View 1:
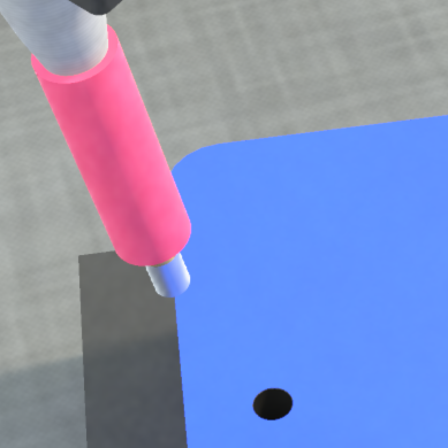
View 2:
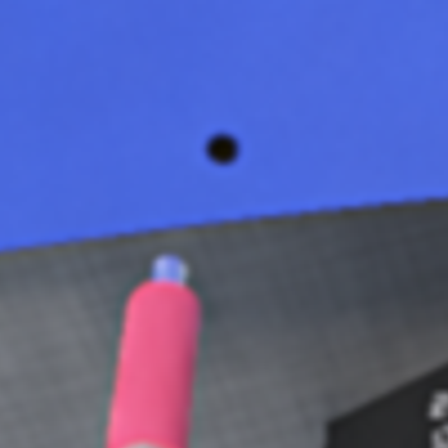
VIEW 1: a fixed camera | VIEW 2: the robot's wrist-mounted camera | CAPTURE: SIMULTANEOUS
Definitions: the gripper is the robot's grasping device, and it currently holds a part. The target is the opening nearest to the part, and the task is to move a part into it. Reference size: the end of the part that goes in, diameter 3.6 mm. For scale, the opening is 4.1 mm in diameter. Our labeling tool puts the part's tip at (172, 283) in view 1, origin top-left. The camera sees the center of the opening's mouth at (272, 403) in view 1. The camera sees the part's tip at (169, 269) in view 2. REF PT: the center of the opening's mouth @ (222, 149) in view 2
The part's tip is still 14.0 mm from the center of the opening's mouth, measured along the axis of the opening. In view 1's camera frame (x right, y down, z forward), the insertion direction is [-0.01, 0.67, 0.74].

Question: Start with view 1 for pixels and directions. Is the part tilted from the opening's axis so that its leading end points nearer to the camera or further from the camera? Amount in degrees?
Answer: Further, 1 degree
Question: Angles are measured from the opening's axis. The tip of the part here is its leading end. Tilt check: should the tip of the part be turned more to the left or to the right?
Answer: left
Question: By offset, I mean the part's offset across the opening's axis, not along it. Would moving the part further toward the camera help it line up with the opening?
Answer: Yes
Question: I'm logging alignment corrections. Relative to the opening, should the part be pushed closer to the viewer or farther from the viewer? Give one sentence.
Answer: It should be pushed closer to the viewer.
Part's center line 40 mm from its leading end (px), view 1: (54, 3)
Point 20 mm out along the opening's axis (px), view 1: (254, 280)
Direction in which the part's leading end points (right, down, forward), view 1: [0.11, 0.62, 0.77]
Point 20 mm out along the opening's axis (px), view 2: (204, 218)
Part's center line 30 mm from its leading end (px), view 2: (148, 440)
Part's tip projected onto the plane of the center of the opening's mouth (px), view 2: (183, 218)
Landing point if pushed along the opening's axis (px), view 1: (189, 368)
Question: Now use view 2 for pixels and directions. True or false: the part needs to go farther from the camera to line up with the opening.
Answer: False
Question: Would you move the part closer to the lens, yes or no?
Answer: Yes
